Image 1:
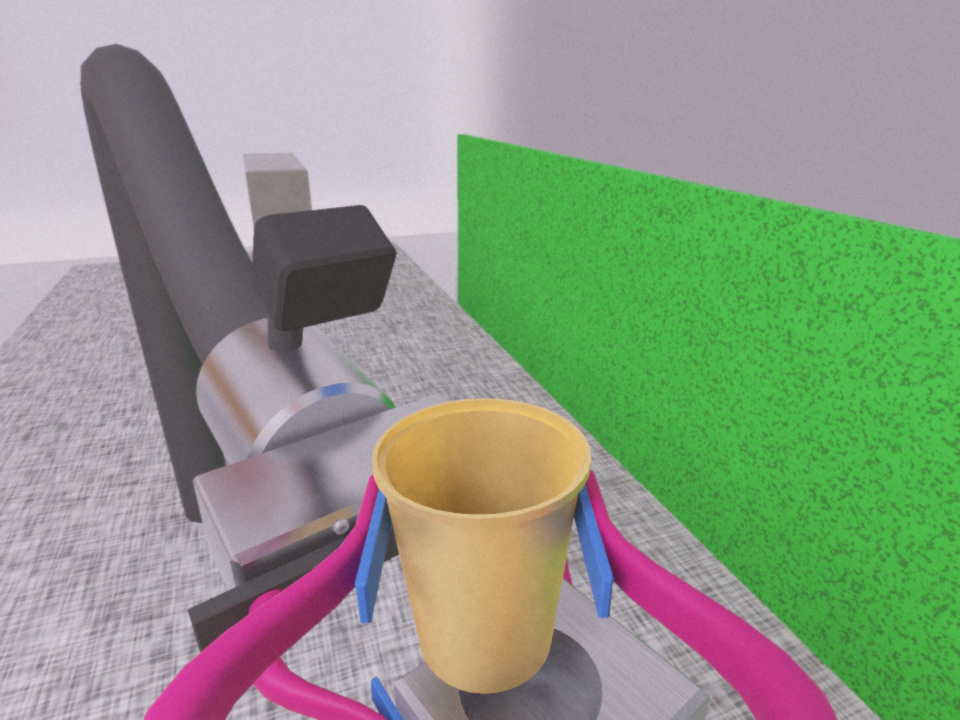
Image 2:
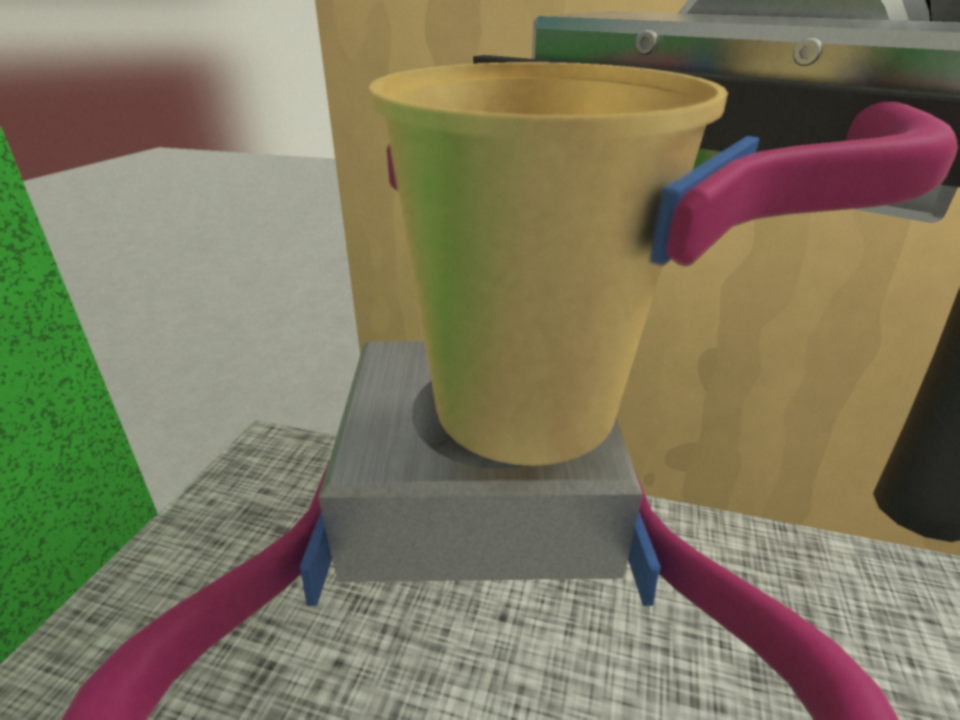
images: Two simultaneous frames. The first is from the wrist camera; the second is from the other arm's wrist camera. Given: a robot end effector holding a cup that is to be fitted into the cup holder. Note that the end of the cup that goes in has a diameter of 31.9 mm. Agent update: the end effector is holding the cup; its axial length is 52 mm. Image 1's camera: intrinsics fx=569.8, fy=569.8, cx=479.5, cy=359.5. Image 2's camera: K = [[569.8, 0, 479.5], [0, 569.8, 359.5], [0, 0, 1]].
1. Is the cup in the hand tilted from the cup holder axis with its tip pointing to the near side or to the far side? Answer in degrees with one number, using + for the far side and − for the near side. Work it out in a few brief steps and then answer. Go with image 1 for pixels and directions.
Tip at [485, 632]
50 mm back along its center line: [481, 457]
If it were straight, that would be at [481, 457]
The difference has a component of 0.0 px to the far side
At about 2.67 px/mm, that's 0.0 / 2.67 = 0.0 mm
Its tail end leans asin(0.0 / 50) = 0° that way
Answer: 0

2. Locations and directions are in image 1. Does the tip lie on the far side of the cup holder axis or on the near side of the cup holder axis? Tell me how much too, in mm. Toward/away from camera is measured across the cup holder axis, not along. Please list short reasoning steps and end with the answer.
Image 1: tip at [485, 632], cup holder at [529, 681]
Image 2: tip at [525, 402], cup holder at [495, 409]
Let g be the gap along the axis, d the offset away from image 1's camera, and s the offset to the right in image 1
s ≈ -10.7 mm
In image 1 it looks 9.7 mm out along the axis: 0.61 g + 0.79 d + 0.04 s = 9.7
In image 2 it looks 1.3 mm out along the axis: 0.78 g - 0.49 d + 0.38 s = 1.3
Solving: g = 10.1 mm, d = 5.1 mm
Answer: far side, 5.1 mm

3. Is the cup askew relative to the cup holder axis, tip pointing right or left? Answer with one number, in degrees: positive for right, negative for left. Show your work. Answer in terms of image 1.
Tip at [485, 632]
50 mm back along its center line: [481, 457]
If it were straight, that would be at [481, 457]
The difference has a component of 0.0 px right
At about 4.81 px/mm, that's 0.0 / 4.81 = 0.0 mm
Its tail end leans asin(0.0 / 50) = 0° that way
Answer: 0

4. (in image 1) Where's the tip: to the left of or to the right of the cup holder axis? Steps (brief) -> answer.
Tip at [485, 632], cup holder at [529, 681]
Gap along the axis ≈ 10.1 mm
Pushed straight in, it lands at [485, 661]
Its miss has a component of 43.7 px left
Scale that way ≈ 4.09 px/mm
Offset = 43.7 / 4.09 = 10.7 mm
Answer: left
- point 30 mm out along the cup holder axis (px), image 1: [531, 586]
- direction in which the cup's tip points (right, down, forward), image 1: [0.02, 0.92, 0.40]
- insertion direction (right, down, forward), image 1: [0.02, 0.92, 0.40]
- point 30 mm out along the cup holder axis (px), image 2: [498, 275]
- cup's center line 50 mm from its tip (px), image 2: [542, 101]
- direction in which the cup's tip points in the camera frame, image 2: [0.00, 0.83, 0.55]
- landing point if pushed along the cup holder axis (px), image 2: [522, 444]
